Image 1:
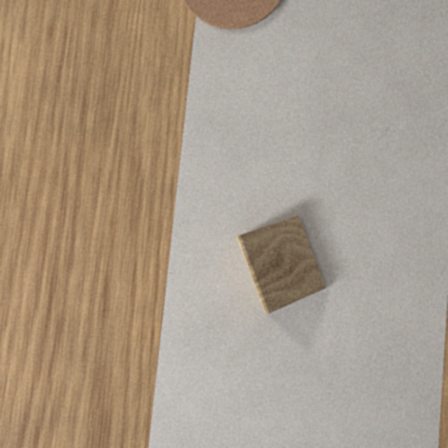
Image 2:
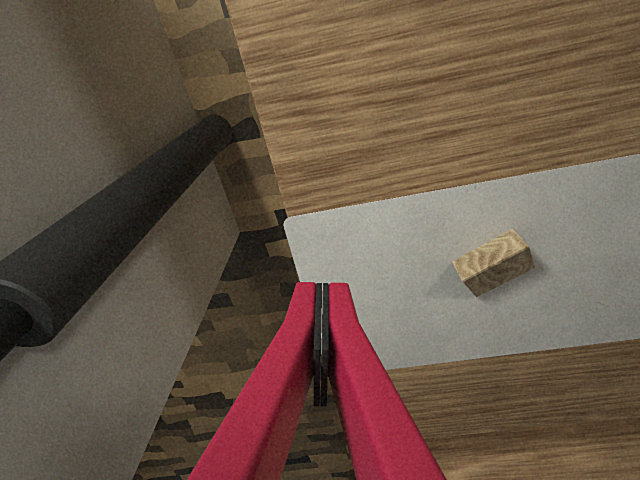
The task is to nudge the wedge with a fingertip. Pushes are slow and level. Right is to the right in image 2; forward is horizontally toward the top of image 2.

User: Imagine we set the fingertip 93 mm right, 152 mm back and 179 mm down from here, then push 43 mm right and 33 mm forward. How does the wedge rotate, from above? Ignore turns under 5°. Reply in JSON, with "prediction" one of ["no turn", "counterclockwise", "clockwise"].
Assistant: {"prediction": "no turn"}
